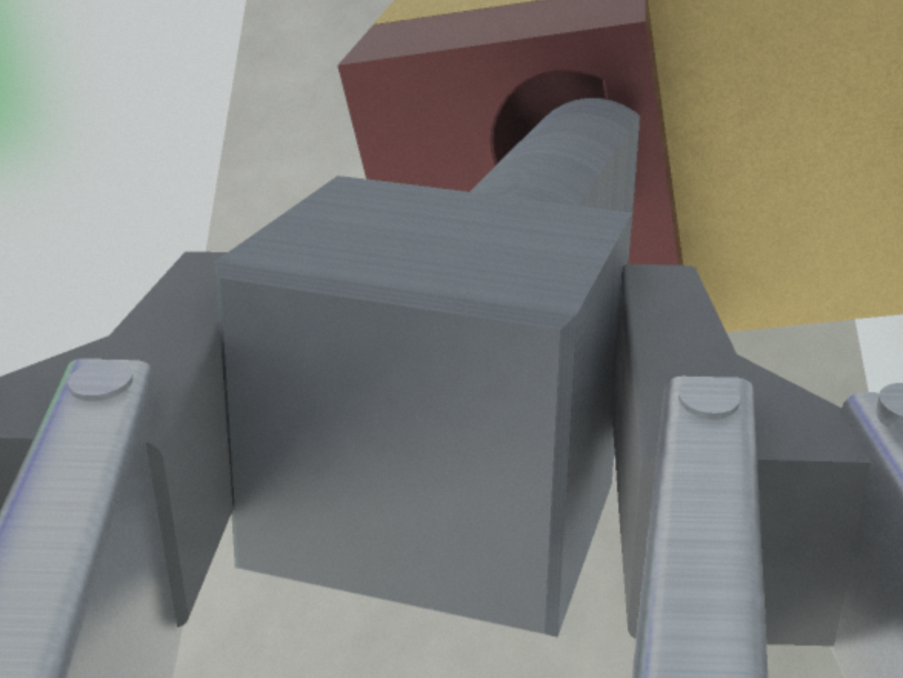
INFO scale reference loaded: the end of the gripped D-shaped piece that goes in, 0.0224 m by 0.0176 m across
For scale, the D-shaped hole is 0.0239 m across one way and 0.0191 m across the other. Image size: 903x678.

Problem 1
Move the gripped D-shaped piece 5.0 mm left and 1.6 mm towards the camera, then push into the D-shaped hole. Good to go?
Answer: Not yet. Tilt the gripped D-shaped piece's tail end 10° right and 4° away from the camera, pivoting on its tip. Twist it 11° counterclockwise, as seen from its tail end. Then make that move, and push it straight in.

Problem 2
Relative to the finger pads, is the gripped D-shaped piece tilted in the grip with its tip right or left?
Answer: right

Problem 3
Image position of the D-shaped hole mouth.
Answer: (567, 144)

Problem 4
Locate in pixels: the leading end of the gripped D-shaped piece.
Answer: (595, 167)

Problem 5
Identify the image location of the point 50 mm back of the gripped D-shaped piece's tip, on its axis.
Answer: (505, 292)

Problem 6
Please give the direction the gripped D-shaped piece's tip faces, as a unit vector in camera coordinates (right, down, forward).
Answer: [0.25, -0.32, 0.91]

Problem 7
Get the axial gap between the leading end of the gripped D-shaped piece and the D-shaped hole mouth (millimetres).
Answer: 3.9 mm

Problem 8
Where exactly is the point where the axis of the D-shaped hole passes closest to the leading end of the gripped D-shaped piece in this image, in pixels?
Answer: (565, 153)
